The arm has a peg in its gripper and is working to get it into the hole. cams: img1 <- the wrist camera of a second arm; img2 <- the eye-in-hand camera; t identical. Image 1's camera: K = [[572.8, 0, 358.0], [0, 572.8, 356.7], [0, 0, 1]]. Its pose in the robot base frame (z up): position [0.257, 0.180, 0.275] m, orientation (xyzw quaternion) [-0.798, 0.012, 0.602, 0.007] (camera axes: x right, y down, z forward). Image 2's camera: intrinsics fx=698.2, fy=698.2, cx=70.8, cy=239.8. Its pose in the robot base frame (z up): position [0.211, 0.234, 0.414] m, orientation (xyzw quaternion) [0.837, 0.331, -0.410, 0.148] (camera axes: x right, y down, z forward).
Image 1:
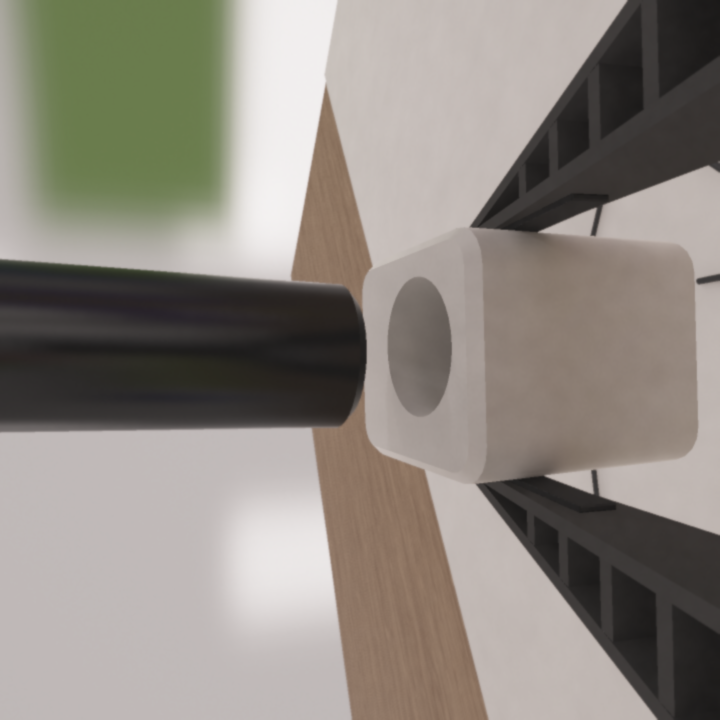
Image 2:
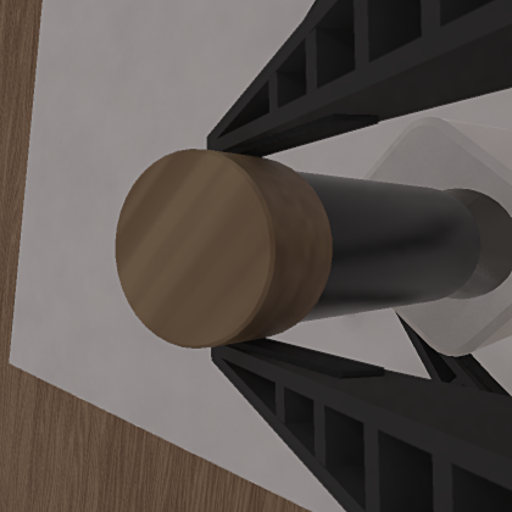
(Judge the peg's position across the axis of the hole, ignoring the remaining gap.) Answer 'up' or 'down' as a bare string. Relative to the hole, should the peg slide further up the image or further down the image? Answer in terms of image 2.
down
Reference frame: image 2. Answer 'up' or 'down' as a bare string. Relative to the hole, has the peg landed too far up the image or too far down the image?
up
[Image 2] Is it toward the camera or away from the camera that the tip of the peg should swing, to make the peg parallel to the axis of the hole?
toward
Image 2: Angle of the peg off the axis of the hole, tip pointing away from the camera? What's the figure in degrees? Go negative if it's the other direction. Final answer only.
1.6
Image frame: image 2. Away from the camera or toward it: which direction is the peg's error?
Away from the camera.
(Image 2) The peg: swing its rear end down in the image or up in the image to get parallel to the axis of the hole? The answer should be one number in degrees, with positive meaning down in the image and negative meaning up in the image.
2.6
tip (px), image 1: (345, 356)
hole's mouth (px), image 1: (416, 347)
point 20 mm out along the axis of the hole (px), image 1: (317, 348)
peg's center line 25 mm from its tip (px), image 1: (210, 352)
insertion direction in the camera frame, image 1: [0.93, -0.02, 0.36]
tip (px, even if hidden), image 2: (420, 244)
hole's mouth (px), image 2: (455, 243)
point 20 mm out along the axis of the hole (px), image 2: (421, 248)
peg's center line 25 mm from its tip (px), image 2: (373, 245)
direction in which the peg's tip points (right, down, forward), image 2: [0.74, 0.00, 0.68]
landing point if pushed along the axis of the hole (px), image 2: (443, 241)
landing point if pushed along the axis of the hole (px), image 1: (410, 354)
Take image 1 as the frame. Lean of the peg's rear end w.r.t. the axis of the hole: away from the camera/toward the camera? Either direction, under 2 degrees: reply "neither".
neither
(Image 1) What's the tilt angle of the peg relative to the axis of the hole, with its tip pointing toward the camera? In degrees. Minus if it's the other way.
1.1
